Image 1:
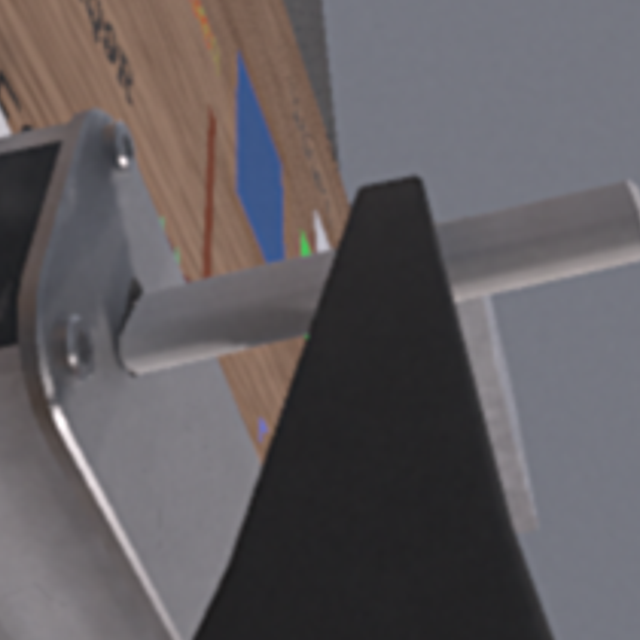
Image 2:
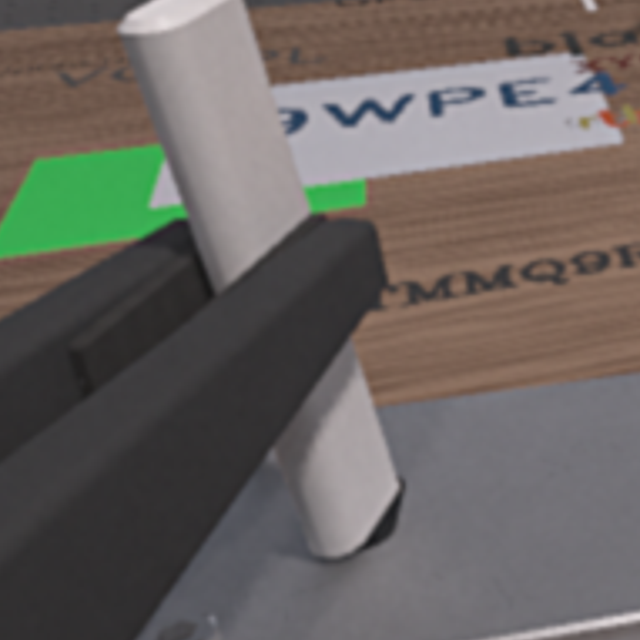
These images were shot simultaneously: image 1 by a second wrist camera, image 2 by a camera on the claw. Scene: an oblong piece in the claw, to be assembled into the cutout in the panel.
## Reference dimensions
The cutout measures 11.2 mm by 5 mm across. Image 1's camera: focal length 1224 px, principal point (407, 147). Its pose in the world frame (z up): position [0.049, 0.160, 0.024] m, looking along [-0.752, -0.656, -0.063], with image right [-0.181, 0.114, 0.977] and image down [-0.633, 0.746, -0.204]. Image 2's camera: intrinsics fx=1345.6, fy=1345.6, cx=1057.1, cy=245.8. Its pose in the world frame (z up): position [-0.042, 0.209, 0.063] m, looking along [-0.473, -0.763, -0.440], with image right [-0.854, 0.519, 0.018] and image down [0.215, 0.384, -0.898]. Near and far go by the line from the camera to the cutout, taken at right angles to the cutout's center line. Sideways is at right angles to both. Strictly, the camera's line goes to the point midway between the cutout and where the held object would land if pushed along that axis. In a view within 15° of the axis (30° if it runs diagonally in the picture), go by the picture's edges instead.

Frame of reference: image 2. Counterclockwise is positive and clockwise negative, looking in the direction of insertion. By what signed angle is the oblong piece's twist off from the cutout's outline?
-16°
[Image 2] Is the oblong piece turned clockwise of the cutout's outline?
Yes.
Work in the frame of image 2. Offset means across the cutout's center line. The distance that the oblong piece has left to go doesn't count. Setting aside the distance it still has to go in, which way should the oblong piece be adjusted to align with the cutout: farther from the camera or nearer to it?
Farther
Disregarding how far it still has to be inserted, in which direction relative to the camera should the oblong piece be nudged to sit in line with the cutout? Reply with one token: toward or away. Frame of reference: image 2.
away
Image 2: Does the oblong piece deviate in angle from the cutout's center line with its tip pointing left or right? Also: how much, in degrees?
3 deg right
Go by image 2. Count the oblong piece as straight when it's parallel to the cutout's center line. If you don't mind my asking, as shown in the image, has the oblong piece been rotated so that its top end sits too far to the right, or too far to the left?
Its top end sits 3° too far to the left.
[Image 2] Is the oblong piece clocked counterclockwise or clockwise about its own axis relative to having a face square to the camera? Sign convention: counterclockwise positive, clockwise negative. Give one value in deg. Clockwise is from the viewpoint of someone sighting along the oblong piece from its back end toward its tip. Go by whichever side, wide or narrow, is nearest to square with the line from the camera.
-33
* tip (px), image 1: (133, 333)
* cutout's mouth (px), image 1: (134, 325)
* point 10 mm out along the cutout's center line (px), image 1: (239, 304)
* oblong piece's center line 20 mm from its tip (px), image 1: (346, 284)
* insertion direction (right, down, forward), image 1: [-0.98, 0.20, 0.06]
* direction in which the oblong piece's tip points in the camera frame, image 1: [-0.97, 0.23, 0.11]
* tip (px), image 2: (358, 522)
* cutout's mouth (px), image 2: (370, 511)
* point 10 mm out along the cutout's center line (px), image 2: (345, 416)
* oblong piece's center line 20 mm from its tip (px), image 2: (290, 325)
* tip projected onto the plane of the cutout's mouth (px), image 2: (359, 525)
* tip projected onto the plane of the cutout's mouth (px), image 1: (129, 334)
